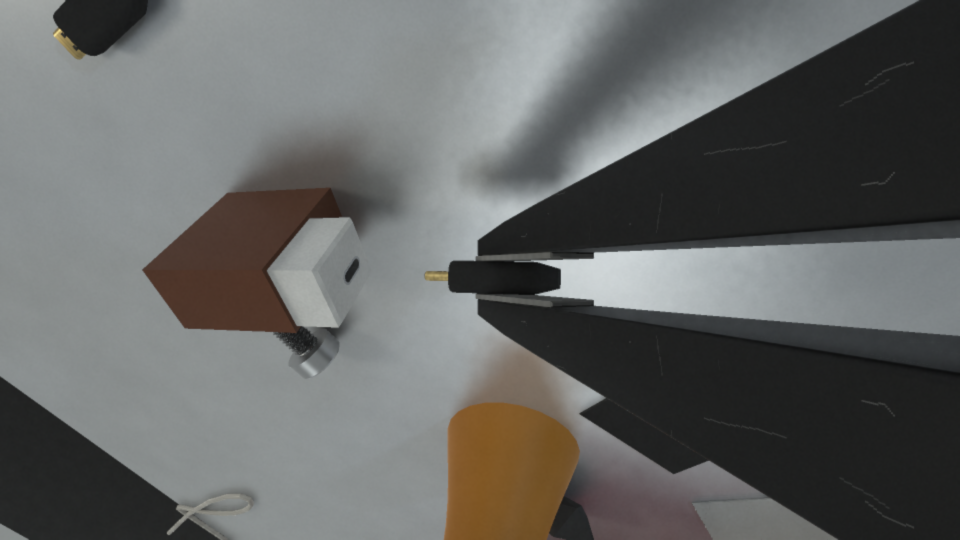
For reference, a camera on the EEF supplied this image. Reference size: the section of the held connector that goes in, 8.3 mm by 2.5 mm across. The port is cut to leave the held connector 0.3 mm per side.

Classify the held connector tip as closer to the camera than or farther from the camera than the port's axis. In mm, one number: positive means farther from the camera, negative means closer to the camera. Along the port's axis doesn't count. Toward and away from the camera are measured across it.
-0.4

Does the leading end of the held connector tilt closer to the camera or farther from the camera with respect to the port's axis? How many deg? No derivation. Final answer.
Closer, 2°

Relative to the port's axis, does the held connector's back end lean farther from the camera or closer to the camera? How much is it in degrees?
Farther, 2°

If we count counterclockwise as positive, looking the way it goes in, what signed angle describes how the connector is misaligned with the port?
-39°

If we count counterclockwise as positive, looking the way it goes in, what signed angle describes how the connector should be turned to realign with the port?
39°

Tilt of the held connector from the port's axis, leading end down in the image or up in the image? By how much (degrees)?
Up, 1°

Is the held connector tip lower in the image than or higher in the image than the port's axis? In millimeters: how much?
Lower, 1.4 mm

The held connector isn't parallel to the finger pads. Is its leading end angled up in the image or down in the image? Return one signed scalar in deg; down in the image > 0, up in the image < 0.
-1
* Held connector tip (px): x=429, y=275
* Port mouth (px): x=352, y=270
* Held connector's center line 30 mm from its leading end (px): x=542, y=278
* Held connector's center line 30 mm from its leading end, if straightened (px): x=542, y=276
